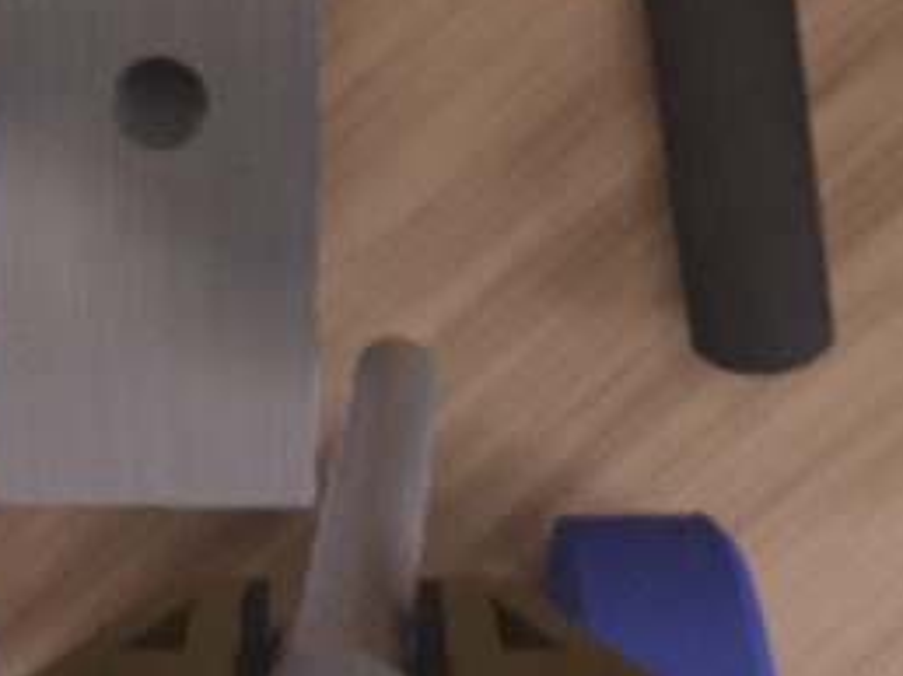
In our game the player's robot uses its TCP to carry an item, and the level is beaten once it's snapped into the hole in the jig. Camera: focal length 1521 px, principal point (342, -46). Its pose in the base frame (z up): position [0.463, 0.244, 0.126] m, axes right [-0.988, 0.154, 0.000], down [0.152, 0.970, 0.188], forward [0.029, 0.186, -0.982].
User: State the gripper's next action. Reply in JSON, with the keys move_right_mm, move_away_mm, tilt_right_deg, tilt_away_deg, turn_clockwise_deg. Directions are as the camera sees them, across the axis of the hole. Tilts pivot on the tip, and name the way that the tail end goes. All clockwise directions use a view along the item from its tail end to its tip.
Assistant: {"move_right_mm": -19.3, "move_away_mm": -17.2, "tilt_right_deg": 7, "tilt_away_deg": -8, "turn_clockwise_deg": 0}
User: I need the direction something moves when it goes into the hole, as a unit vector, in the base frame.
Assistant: [0.00, 0.00, -1.00]
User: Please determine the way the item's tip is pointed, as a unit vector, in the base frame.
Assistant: [-0.15, -0.10, -0.98]
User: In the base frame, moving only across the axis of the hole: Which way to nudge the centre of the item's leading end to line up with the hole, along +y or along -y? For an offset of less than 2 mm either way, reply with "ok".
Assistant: -y
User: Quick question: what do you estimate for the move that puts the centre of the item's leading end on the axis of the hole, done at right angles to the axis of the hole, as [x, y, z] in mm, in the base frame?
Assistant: [14.0, -21.7, 0.0]
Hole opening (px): (159, 103)
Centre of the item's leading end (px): (397, 374)
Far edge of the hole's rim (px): (155, 150)
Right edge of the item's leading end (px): (440, 382)
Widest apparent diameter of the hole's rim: 99 px
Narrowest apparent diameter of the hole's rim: 94 px
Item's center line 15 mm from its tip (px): (374, 509)
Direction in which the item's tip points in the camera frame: [0.13, -0.31, 0.94]
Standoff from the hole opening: 3.6 mm
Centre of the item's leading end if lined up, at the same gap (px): (153, 118)
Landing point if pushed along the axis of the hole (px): (395, 352)
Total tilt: 10 deg
